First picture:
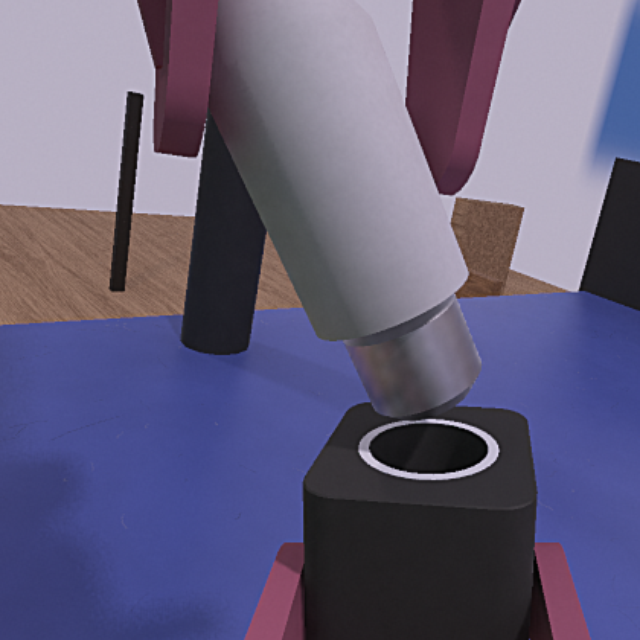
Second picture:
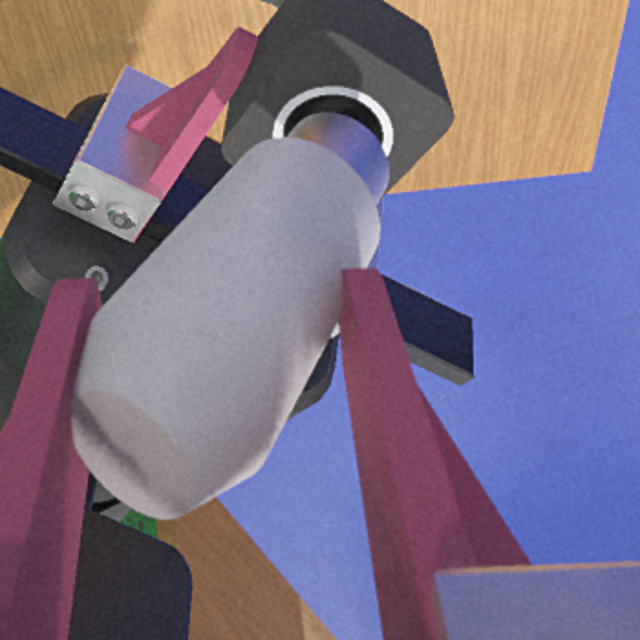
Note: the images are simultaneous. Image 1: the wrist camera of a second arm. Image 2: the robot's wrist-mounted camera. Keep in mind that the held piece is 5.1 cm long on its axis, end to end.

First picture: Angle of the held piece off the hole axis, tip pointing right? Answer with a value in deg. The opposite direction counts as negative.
+22
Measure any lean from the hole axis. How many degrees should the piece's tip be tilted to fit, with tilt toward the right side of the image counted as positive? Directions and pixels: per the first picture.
-22°
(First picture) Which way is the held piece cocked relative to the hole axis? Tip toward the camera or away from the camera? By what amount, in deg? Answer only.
Away, 7°
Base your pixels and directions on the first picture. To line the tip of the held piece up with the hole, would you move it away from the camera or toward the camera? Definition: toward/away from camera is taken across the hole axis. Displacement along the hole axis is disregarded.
Toward
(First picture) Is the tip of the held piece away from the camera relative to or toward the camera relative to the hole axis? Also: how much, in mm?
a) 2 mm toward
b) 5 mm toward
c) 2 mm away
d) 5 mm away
c
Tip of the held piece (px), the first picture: (433, 397)
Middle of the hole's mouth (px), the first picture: (428, 446)
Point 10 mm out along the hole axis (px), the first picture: (430, 370)
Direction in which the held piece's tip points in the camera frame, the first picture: [0.36, 0.89, 0.29]
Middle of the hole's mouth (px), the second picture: (332, 136)
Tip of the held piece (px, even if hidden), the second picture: (343, 152)
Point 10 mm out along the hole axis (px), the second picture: (334, 180)
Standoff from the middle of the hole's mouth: 6 mm
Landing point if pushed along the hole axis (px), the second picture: (341, 128)
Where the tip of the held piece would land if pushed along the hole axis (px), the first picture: (432, 439)
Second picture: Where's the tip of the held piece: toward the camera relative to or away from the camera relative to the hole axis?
Toward
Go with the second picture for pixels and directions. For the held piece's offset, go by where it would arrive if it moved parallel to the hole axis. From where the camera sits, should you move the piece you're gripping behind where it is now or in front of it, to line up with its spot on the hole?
Behind
